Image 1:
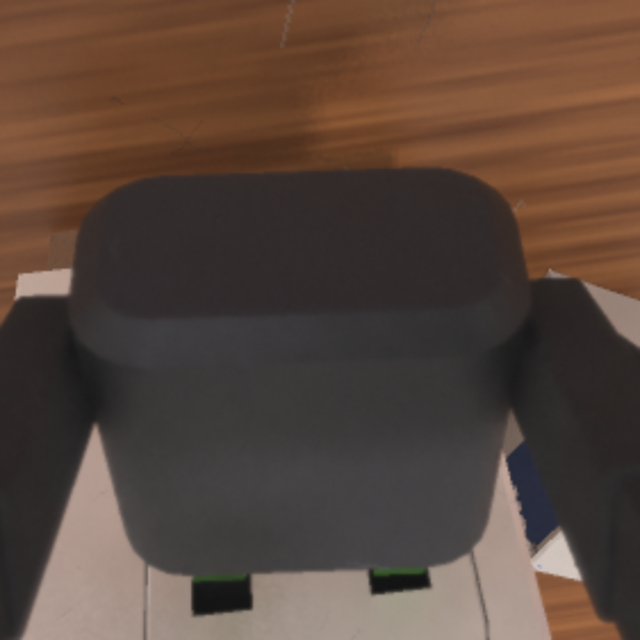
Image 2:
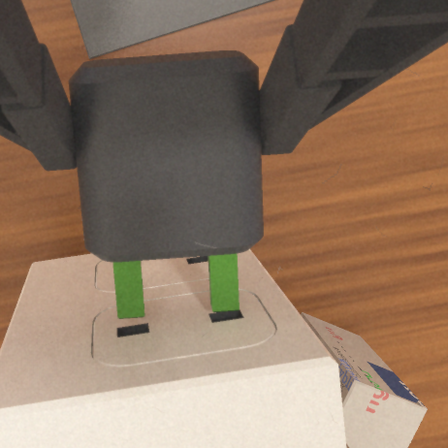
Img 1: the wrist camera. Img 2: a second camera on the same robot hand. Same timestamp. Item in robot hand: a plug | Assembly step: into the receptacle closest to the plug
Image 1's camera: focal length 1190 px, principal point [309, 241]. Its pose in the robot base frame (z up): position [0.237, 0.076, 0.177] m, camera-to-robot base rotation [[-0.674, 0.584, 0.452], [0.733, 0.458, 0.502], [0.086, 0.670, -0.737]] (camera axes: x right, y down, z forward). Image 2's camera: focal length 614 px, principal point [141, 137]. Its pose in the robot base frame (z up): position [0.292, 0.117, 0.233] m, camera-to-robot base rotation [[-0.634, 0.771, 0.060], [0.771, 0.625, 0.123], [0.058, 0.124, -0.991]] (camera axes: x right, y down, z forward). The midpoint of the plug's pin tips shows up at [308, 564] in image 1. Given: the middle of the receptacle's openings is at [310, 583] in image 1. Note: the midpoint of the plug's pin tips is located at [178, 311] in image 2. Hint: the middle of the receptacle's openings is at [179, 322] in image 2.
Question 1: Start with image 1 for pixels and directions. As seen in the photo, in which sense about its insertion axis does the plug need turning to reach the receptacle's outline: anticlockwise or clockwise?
anticlockwise
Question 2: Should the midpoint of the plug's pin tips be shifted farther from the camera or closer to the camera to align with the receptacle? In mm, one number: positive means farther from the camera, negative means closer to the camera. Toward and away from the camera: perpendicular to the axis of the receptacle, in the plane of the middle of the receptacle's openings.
-1.4
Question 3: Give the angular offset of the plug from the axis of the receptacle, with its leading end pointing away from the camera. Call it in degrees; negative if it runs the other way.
5
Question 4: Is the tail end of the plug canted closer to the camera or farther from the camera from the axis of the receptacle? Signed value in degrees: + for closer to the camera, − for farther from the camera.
5
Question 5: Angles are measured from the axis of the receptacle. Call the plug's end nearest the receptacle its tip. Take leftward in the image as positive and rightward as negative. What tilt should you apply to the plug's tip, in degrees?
-3°
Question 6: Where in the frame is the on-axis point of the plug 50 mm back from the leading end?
[300, 308]
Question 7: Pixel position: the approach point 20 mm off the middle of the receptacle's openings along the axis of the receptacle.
[296, 487]
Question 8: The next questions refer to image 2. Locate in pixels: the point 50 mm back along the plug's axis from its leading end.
[164, 102]
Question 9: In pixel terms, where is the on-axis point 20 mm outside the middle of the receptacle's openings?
[168, 240]
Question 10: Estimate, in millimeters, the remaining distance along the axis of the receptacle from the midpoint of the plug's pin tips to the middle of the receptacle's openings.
2.2 mm
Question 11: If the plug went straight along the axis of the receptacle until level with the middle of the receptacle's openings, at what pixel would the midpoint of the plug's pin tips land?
[179, 320]
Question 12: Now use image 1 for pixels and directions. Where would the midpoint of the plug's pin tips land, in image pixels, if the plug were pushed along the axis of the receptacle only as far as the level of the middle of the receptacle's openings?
[310, 573]
